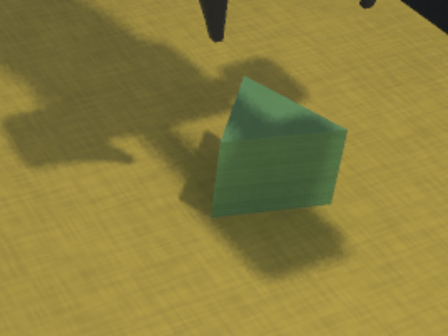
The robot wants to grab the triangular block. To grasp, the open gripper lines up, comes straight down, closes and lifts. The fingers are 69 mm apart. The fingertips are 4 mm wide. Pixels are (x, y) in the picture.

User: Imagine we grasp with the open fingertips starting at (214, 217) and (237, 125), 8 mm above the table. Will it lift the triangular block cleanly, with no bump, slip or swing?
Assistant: Yes.
